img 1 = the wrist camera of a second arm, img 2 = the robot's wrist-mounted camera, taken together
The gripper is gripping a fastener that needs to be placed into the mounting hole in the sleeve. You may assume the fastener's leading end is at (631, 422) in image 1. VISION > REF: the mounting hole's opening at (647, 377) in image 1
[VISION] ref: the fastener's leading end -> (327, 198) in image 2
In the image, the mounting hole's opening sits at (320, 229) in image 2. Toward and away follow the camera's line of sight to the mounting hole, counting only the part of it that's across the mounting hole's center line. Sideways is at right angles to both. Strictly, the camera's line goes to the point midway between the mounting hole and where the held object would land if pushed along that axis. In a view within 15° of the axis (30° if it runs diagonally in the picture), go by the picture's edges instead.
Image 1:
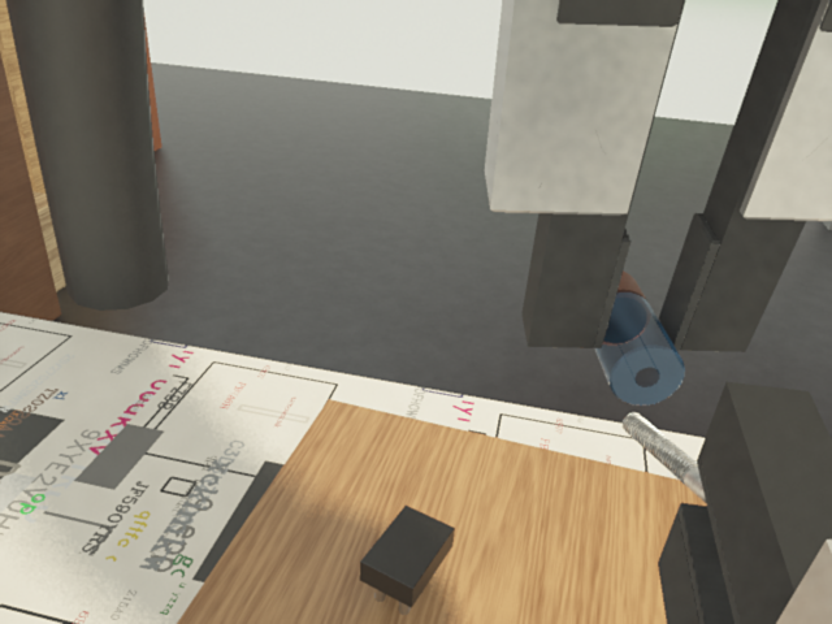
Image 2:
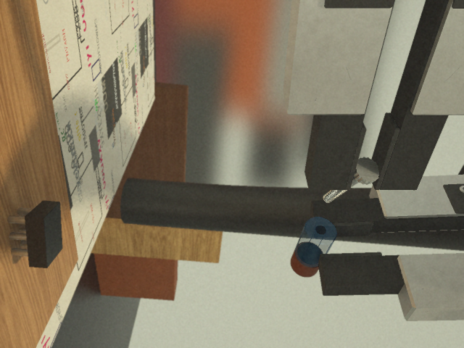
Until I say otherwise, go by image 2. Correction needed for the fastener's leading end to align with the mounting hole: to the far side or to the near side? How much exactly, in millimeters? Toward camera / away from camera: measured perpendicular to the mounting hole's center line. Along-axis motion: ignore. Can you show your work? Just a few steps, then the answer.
Image 2: leading end at (327, 198), mounting hole at (320, 229)
Image 1: leading end at (631, 422), mounting hole at (647, 377)
Let g be the gap along the axis, d the offset away from image 2's camera, and s the offset to the right in image 2
s ≈ -3.2 mm
In image 2 it looks 13.2 mm out along the axis: 0.6 g + 0.8 d + 0.01 s = 13.2
In image 1 it looks 6.0 mm out along the axis: 0.64 g - 0.66 d - 0.39 s = 6.0
Solving: g = 13.8 mm, d = 6.2 mm
Answer: Near side, 6.2 mm

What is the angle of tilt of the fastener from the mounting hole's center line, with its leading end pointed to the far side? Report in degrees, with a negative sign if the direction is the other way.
11

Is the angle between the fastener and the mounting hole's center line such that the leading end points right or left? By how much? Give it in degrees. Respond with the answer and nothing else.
Left, 16°

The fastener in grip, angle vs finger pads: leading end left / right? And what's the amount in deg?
Left, 13°

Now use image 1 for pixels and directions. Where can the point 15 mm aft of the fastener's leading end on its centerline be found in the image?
(686, 469)

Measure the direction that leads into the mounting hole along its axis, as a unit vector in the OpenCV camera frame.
[0.00, -0.51, 0.86]

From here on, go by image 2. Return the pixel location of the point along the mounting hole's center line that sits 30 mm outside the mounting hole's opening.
(341, 187)

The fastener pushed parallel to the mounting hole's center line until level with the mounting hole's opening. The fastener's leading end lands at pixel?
(318, 216)

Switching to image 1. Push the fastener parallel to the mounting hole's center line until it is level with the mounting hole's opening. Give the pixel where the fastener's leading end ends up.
(611, 376)
